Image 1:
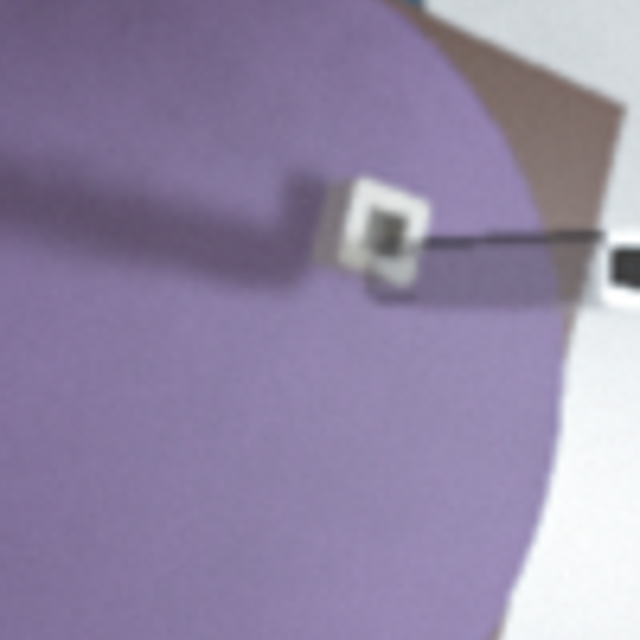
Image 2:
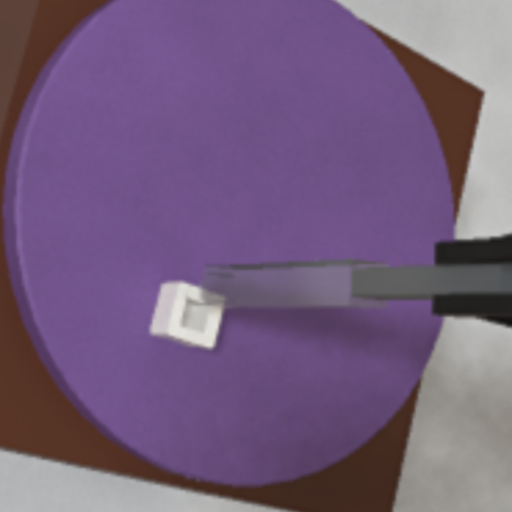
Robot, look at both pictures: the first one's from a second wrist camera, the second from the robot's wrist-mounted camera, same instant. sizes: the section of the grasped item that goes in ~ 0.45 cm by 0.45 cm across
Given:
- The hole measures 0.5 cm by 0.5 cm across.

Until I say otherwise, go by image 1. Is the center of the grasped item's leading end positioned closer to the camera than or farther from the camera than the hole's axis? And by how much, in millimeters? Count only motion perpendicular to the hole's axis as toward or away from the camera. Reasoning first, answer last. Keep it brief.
Image 1: tip at [374, 276], hole at [385, 232]
Image 2: tip at [206, 288], hole at [196, 315]
Let g be the gap along the axis, d the offset away from image 1's camera, and s the offset downward in image 1
s ≈ 4.8 mm
In image 1 it looks -1.5 mm out along the axis: 0.53 g + 0.85 d - 0.02 s = -1.5
In image 2 it looks 1.7 mm out along the axis: 0.52 g - 0.85 d - 0.05 s = 1.7
Solving: g = 0.5 mm, d = -2.0 mm
=> Closer, 2.0 mm

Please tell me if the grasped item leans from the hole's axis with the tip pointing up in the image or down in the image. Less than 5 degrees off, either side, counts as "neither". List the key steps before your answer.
Tip at [374, 276]
30 mm back along its center line: [535, 272]
If it were straight, that would be at [535, 272]
The difference has a component of 0.0 px down in the image
At about 10.07 px/mm, that's 0.0 / 10.07 = 0.0 mm
Its rear end leans asin(0.0 / 30) = 0° that way
=> neither
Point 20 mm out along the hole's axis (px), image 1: [489, 226]
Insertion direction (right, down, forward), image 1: [-0.68, -0.03, 0.73]
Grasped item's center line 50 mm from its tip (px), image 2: [386, 283]
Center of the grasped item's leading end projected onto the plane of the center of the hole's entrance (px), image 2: [204, 288]
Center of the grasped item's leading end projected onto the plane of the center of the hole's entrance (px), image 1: [372, 276]

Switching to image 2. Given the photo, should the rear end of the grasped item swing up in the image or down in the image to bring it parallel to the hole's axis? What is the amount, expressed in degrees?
0 degrees
